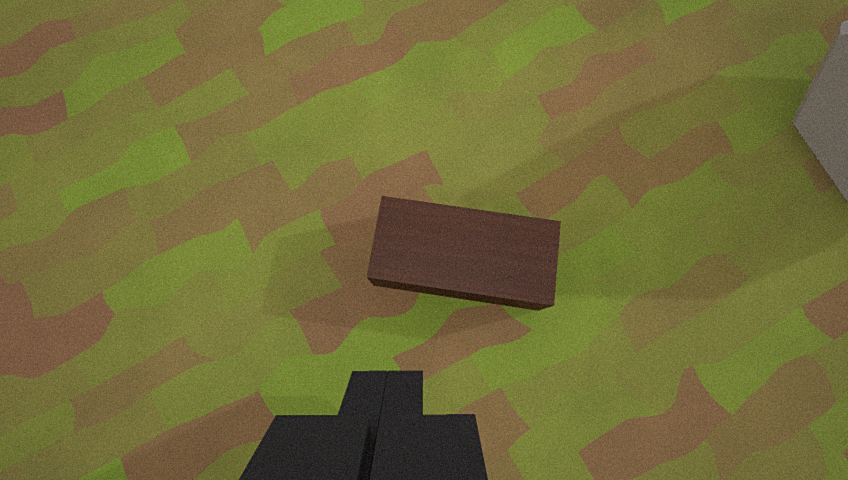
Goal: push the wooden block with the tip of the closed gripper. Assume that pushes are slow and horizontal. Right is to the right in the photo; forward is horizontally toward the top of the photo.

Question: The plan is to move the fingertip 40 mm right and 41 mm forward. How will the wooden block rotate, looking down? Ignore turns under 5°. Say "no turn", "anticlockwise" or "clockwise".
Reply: anticlockwise

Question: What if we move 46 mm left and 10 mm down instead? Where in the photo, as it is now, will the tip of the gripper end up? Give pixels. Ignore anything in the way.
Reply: (238, 391)

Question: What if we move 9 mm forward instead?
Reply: (389, 362)
